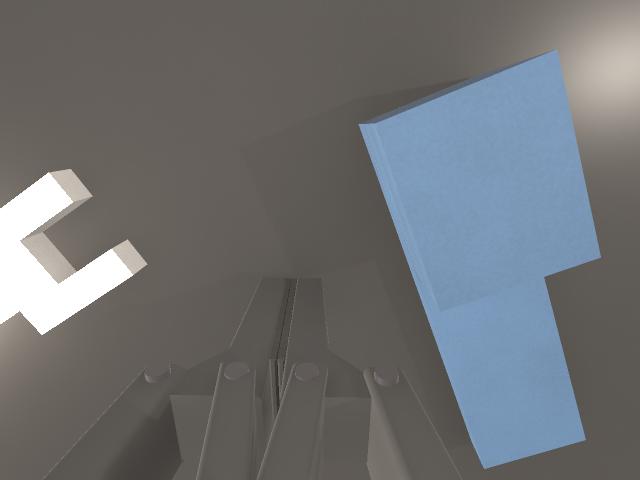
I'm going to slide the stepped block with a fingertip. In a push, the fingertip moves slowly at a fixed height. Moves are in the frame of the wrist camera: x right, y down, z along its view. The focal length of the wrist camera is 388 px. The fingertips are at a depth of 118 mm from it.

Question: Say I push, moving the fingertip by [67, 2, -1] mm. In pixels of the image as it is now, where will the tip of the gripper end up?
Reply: [513, 310]

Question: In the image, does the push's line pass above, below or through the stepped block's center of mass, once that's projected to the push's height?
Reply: Below it

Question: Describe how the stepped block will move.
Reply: It slides, and turns counterclockwise by about 35° (seen from above).
